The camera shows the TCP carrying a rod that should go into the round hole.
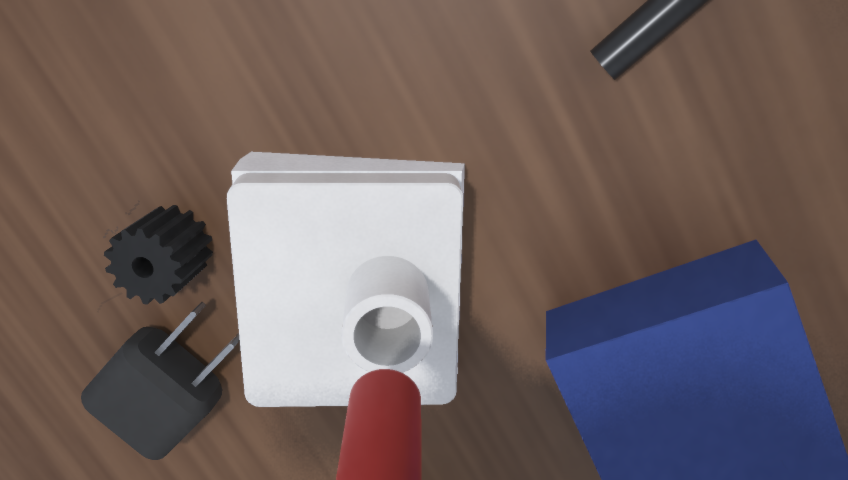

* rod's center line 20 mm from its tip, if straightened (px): [384, 471]
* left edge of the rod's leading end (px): [357, 395]
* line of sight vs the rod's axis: 32°
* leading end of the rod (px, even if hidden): [385, 396]
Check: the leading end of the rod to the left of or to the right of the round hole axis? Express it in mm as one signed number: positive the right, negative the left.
0
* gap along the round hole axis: 21 mm
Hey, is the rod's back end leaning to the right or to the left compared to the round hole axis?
left
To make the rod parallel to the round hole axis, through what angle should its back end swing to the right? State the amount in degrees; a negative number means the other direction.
2
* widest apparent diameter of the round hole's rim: 67 px
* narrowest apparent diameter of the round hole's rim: 59 px
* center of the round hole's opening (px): [387, 336]
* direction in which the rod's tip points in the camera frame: [-0.01, -0.34, 0.94]
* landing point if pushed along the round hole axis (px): [386, 338]
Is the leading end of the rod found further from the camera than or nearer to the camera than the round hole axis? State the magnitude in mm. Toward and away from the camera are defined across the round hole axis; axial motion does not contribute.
further, 1 mm
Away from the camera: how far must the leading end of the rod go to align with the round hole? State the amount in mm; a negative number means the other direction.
-1
